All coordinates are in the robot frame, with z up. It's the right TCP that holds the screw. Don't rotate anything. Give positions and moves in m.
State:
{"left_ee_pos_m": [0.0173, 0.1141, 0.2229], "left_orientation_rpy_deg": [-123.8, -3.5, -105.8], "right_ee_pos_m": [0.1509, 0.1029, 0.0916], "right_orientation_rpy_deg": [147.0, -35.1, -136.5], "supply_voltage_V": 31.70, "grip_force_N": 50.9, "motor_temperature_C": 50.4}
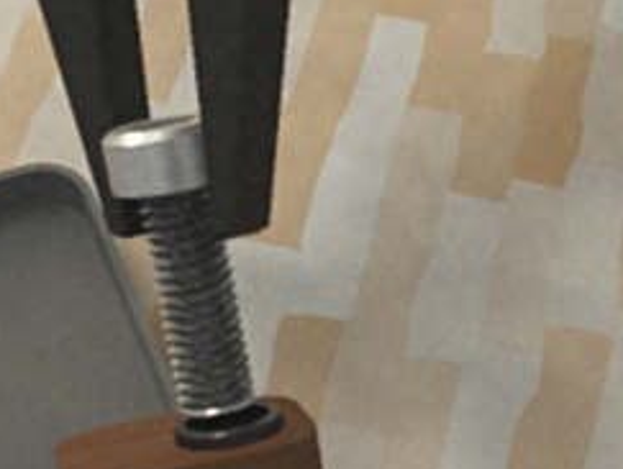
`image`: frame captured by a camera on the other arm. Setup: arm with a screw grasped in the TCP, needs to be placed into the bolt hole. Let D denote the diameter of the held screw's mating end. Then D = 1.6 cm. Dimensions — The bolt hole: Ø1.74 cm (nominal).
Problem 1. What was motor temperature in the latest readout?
50.4 C
